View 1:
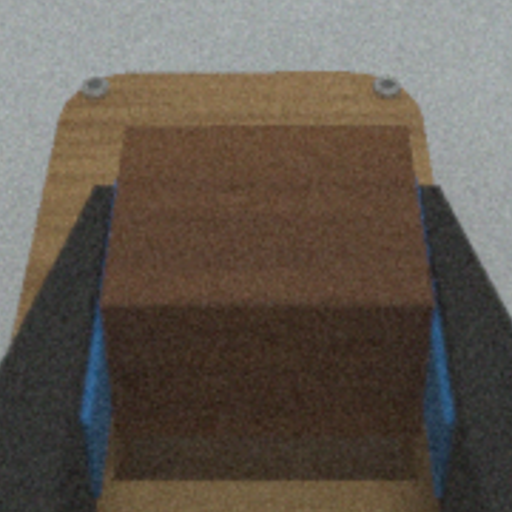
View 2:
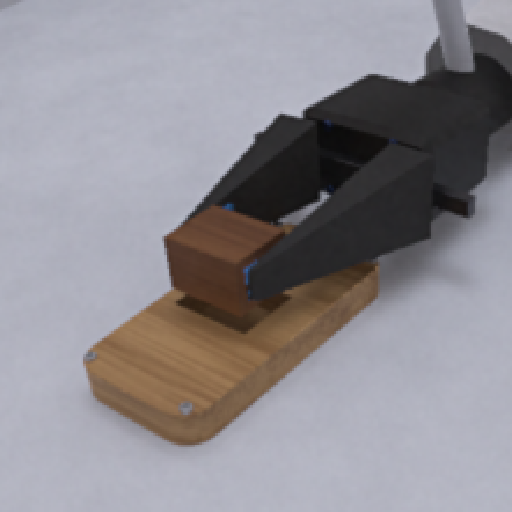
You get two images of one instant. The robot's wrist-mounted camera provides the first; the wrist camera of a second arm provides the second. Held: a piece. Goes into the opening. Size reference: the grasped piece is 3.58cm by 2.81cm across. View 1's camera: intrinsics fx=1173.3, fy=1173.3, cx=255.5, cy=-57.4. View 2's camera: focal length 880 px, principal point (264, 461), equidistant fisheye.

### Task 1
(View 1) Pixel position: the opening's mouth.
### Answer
(265, 377)
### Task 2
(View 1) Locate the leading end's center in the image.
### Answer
(267, 339)
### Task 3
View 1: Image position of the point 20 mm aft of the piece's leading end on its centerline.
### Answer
(266, 229)
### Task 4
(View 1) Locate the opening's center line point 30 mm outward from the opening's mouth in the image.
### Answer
(264, 214)
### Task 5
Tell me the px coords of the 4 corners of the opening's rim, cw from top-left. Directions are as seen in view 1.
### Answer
(134, 288), (395, 288), (418, 481), (112, 481)
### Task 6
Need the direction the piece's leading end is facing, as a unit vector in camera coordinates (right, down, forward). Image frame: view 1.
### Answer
[0.01, 0.84, 0.55]
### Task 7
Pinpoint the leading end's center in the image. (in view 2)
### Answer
(229, 284)
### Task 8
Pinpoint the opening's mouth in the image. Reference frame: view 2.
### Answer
(232, 299)
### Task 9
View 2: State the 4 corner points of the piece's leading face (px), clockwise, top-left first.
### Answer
(171, 288), (220, 254), (288, 282), (240, 318)
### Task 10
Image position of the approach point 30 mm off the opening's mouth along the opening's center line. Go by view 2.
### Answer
(224, 234)
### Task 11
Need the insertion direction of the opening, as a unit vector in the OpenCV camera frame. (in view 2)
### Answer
[0.08, 0.69, 0.72]
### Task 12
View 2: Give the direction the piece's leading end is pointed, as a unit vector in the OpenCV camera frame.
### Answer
[0.08, 0.69, 0.72]
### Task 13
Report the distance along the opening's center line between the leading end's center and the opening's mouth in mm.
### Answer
7.2 mm
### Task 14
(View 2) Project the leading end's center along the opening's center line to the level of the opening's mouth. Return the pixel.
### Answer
(231, 299)
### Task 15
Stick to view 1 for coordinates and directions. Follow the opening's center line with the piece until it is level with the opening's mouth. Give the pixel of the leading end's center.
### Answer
(267, 375)
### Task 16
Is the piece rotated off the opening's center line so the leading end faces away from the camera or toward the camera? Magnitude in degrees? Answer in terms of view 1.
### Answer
0.0°
